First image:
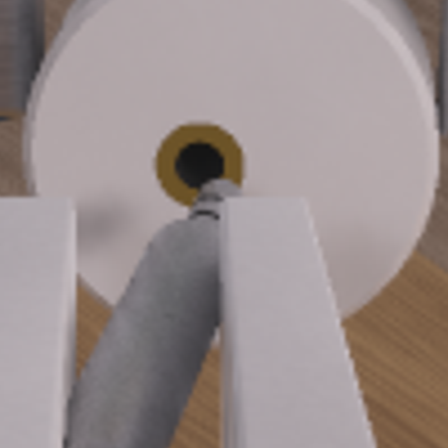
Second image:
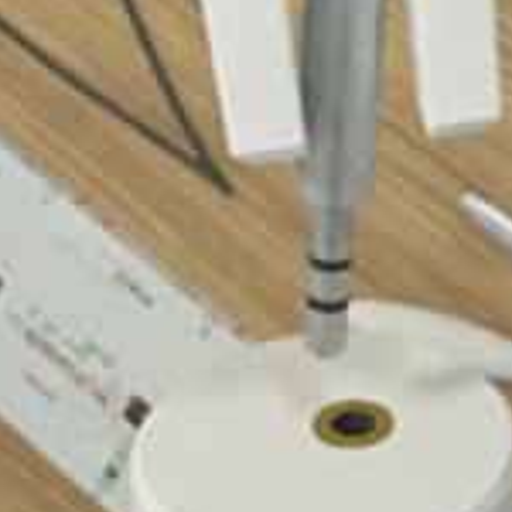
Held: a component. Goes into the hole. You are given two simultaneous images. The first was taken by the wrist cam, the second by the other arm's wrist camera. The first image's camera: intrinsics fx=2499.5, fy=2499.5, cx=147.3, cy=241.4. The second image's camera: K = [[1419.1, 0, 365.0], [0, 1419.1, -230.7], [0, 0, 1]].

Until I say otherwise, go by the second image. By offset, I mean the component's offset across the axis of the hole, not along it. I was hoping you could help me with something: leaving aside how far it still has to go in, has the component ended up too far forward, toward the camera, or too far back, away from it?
back
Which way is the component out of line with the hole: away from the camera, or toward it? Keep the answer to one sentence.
It is out of line away from the camera.
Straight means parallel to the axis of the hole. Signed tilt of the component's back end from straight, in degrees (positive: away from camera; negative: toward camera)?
+2°
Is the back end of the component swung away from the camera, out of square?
Yes
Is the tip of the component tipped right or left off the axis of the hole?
left
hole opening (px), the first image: (199, 165)
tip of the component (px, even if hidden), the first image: (222, 198)
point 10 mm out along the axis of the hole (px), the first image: (191, 204)
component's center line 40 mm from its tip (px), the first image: (123, 413)
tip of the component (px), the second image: (325, 351)
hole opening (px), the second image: (353, 424)
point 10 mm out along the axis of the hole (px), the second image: (348, 312)
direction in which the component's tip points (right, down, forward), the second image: [-0.06, 0.99, 0.10]
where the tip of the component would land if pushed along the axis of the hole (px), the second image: (328, 421)
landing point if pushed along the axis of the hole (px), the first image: (226, 174)
